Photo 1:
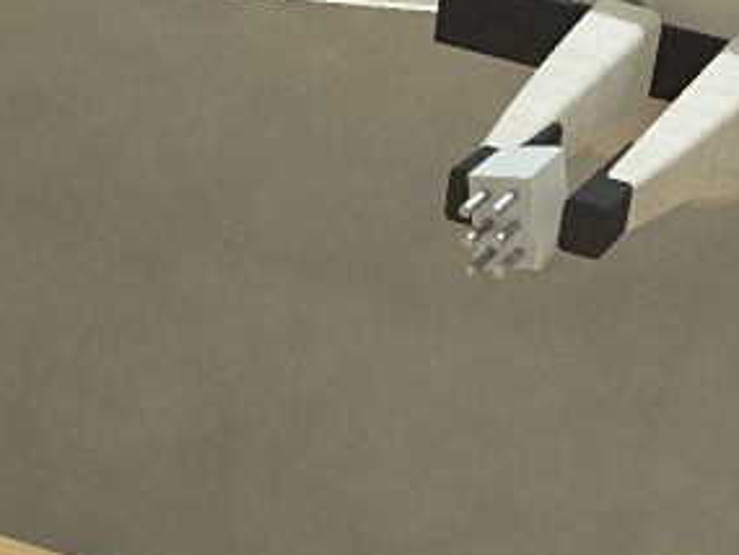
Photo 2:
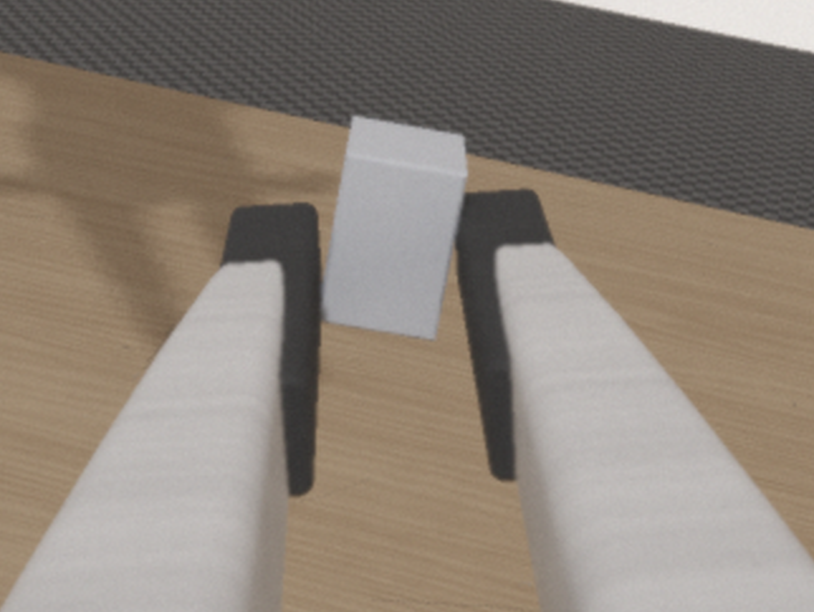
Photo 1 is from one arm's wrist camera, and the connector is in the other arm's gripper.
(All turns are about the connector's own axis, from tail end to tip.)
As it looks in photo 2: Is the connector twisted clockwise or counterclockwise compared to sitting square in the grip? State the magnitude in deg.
Clockwise, 13°

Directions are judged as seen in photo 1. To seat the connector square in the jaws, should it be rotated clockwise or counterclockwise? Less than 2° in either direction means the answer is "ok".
Clockwise

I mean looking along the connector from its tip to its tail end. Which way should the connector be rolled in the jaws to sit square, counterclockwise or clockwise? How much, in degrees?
Clockwise, 13°

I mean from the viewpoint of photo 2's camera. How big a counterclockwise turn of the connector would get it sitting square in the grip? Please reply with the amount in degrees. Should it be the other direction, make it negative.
13

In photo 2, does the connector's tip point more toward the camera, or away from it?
Away
